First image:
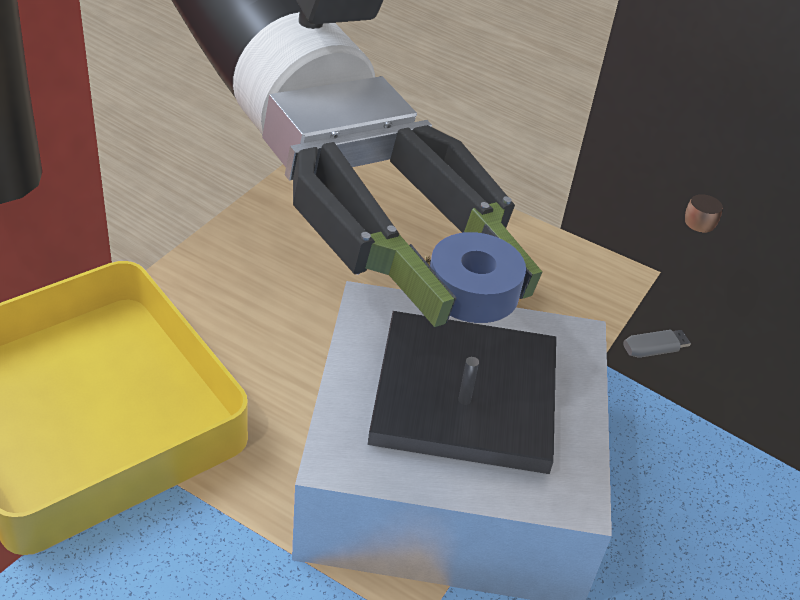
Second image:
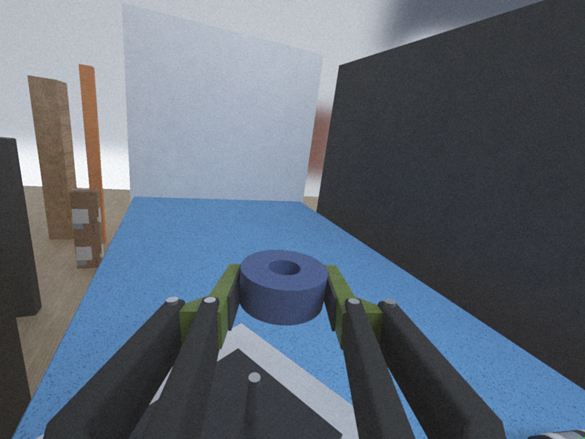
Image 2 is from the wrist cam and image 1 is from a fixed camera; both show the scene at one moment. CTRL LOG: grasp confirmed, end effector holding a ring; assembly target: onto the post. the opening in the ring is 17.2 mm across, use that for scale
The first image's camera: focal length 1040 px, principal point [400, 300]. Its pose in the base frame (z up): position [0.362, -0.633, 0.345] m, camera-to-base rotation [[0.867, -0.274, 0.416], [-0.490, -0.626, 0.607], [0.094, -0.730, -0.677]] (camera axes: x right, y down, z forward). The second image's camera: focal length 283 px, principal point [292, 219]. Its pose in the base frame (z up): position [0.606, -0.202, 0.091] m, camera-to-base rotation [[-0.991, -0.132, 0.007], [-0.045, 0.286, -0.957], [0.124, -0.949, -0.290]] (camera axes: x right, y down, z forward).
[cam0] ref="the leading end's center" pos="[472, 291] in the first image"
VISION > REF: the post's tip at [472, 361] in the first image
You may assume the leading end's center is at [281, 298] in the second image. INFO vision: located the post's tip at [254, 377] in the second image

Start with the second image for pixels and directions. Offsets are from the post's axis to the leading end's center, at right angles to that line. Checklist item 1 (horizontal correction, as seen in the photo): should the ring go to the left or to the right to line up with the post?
Left
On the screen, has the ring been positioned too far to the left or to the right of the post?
It has been positioned too far to the right.
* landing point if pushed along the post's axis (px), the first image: [458, 368]
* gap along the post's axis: 55.2 mm
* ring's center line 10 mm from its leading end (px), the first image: [475, 276]
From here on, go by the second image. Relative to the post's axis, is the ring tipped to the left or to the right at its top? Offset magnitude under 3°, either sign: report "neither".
neither
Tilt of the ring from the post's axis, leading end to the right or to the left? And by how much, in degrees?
1° right
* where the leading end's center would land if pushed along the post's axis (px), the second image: [270, 378]
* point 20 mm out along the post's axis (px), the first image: [478, 335]
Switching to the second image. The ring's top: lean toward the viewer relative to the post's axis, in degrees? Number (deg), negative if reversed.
0
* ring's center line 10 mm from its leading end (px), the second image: [282, 282]
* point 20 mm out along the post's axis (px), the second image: [257, 350]
